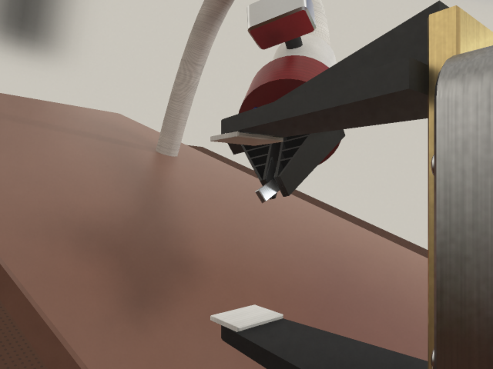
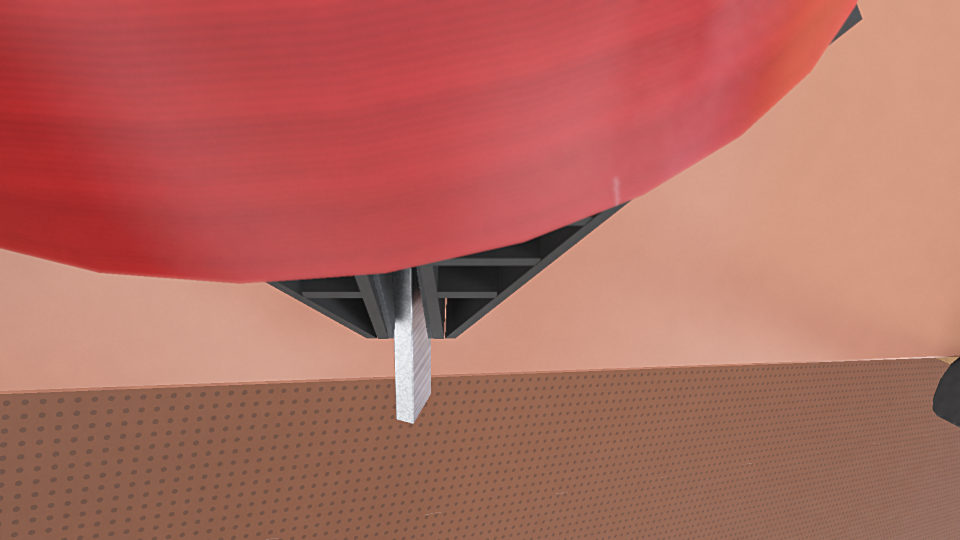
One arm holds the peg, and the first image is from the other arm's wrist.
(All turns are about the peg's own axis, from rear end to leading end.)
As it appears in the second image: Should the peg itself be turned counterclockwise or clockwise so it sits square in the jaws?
counterclockwise

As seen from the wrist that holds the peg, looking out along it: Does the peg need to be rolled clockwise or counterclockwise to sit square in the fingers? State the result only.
counterclockwise
